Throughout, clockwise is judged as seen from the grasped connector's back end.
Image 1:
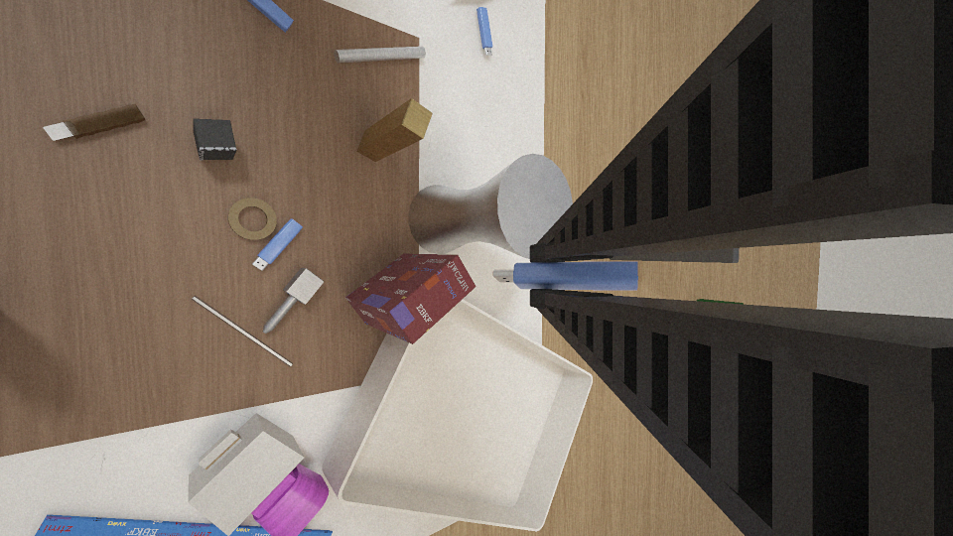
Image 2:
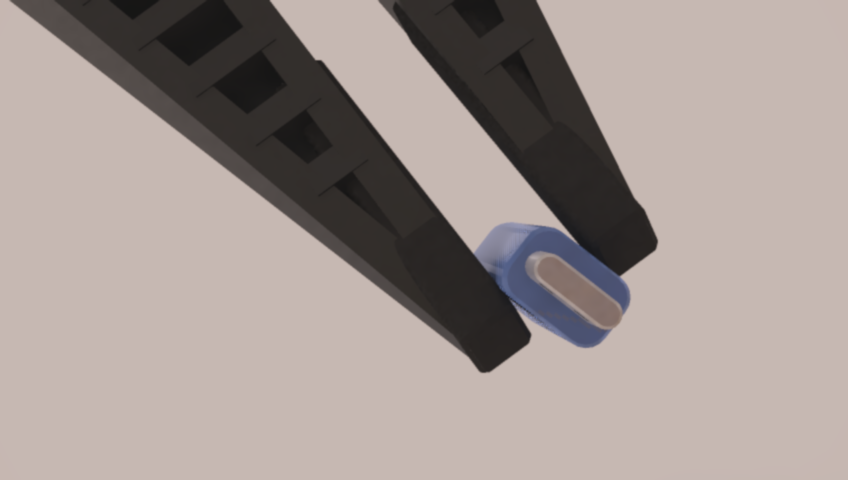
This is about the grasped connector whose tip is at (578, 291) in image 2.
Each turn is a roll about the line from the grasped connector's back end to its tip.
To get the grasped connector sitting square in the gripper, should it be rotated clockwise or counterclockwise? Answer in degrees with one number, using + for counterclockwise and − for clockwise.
16
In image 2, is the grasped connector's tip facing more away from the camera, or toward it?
toward
